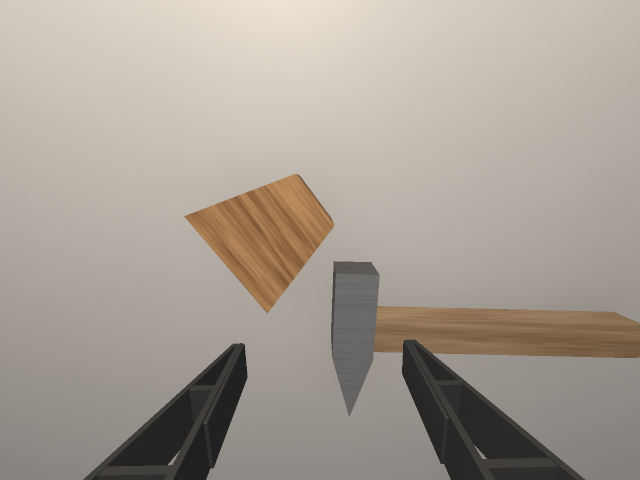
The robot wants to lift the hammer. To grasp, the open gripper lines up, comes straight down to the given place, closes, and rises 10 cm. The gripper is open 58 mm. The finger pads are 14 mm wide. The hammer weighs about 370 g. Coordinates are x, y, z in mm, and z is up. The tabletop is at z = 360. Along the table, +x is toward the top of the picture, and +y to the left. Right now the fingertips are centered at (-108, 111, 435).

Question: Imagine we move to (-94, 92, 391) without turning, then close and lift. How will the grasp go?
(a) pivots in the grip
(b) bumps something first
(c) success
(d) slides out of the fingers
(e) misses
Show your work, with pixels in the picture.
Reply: Open fingertips: (302, 282) and (412, 280)
Their height above the table: 31 mm
Way in: clear.
Between the pads: nothing. They close 7 mm short of it.
Answer: e

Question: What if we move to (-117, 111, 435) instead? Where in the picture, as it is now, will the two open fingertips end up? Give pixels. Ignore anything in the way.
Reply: (247, 381) and (400, 378)

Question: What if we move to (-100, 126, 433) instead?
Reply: (205, 339) and (361, 336)

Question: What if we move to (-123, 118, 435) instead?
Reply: (229, 396) and (380, 393)
